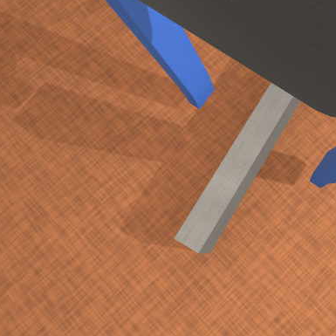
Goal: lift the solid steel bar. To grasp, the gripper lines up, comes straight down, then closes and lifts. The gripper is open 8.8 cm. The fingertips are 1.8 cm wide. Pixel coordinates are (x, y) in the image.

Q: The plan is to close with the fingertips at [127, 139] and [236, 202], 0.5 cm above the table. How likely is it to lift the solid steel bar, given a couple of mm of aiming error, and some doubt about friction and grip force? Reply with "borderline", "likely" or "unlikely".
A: borderline
